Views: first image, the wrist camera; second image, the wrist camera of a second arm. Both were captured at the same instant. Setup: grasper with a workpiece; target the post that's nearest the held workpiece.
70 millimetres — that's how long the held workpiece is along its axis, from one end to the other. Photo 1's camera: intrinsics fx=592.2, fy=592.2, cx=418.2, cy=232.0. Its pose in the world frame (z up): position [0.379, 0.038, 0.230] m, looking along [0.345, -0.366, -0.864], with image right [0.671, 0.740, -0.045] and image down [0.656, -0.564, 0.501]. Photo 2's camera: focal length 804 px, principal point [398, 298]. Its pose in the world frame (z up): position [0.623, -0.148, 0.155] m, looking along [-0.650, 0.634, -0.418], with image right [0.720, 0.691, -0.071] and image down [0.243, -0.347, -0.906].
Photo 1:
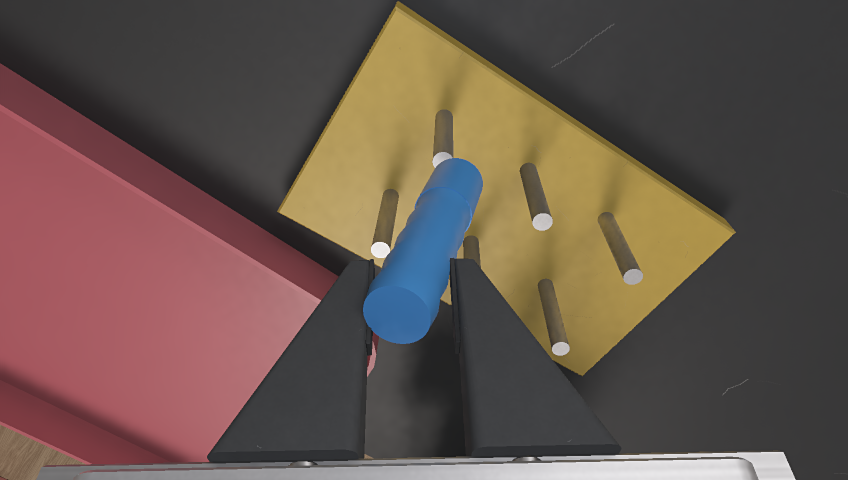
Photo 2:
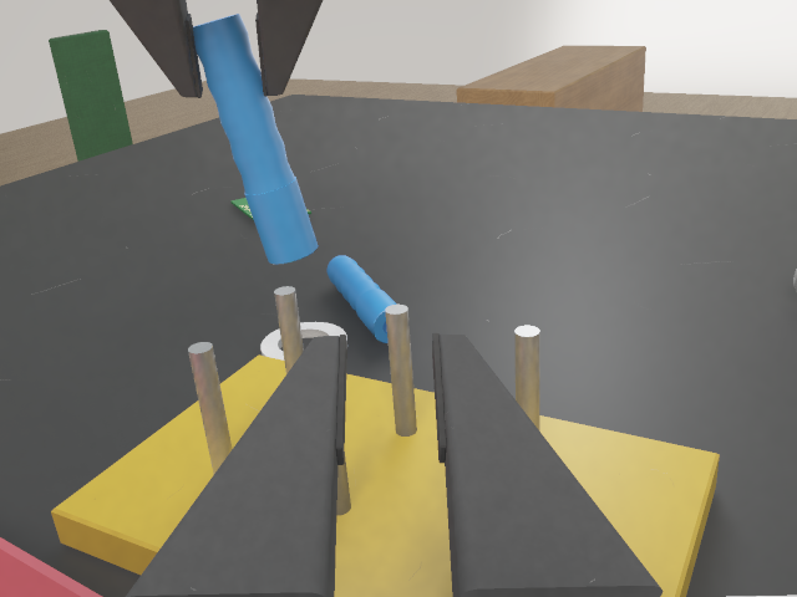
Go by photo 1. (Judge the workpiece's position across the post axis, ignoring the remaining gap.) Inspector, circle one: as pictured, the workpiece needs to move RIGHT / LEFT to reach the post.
Left

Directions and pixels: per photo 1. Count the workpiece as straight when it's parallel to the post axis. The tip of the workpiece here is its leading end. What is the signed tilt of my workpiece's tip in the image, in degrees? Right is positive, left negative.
11°

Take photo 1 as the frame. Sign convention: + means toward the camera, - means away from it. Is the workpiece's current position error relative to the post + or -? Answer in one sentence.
The error is -.

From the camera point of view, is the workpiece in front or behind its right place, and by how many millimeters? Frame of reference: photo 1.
Behind, 1 mm

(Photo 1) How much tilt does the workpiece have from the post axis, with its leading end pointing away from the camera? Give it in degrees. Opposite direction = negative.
3

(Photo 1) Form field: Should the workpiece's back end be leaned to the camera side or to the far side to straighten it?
The back end should be leaned 3° to the far side.
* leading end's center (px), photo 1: [457, 182]
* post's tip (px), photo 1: [443, 161]
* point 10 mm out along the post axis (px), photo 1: [442, 174]
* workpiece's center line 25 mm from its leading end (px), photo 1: [440, 218]
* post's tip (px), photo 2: [284, 290]
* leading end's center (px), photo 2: [293, 253]
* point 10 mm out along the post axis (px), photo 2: [280, 261]
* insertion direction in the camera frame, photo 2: [0.07, 0.91, 0.42]
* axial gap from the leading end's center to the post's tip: 12 mm
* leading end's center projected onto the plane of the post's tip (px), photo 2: [298, 291]
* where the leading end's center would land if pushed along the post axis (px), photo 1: [456, 165]

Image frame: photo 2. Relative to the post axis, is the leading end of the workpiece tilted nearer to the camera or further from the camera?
nearer

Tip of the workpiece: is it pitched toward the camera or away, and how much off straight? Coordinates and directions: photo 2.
Toward, 3°
